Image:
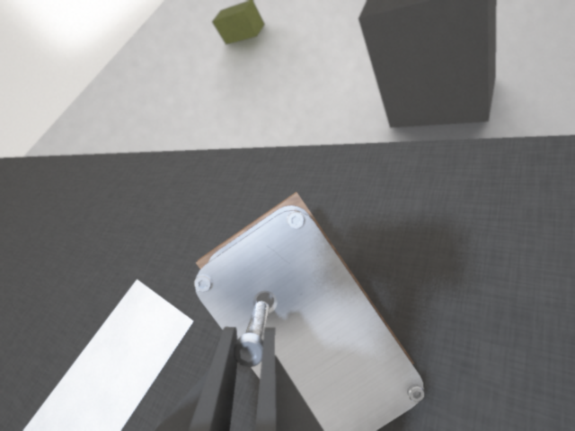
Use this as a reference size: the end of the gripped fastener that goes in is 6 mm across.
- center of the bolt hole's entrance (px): [265, 302]
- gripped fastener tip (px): [261, 307]
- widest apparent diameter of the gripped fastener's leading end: 14 px
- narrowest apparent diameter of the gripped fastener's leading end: 14 px
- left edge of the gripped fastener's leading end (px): [254, 306]
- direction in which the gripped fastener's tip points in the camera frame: [0.04, -0.13, 0.99]
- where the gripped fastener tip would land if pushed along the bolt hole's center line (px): [262, 305]
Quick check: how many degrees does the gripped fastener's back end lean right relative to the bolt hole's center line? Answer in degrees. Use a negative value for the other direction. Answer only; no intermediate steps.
-3.3
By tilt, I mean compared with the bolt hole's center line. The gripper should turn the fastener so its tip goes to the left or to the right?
So the tip goes to the left.
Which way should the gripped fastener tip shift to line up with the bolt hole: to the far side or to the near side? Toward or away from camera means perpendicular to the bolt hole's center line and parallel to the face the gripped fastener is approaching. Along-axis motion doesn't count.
near side
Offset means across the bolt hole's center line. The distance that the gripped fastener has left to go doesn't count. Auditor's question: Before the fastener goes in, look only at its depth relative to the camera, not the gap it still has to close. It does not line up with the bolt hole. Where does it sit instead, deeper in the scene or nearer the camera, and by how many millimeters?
Deeper in the scene, 2 mm
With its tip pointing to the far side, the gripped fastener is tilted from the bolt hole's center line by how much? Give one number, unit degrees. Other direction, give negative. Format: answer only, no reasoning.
-1.0
